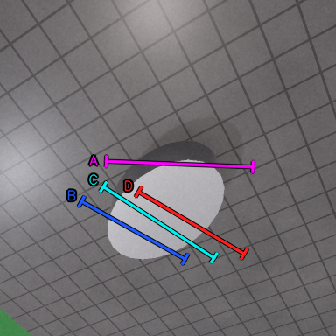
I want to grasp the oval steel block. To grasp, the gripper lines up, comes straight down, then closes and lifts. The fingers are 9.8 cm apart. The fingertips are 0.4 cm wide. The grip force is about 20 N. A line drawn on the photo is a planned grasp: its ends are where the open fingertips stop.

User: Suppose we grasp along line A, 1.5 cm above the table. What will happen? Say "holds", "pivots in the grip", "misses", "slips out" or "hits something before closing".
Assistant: slips out
